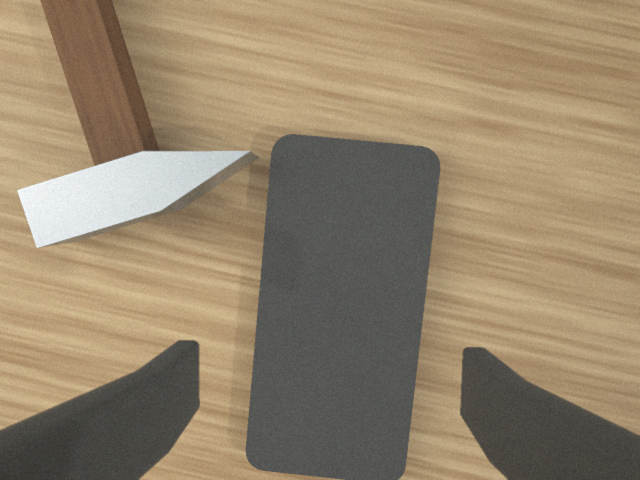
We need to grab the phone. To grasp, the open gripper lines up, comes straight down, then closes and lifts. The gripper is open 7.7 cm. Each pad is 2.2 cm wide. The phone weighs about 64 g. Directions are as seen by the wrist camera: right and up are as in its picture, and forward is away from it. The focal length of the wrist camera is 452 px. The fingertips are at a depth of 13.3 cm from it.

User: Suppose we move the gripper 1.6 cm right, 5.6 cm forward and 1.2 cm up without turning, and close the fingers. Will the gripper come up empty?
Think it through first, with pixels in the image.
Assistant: Open fingertips: [272, 308] and [457, 312]
Their height above the table: 0.4 cm
Way in: a finger hits the phone at [271, 288].
Answer: Yes

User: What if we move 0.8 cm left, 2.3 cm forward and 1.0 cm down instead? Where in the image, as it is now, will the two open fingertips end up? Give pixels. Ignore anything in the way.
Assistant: [195, 385] and [418, 391]

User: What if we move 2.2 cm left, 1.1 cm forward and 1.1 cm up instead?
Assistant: [141, 332] and [381, 338]
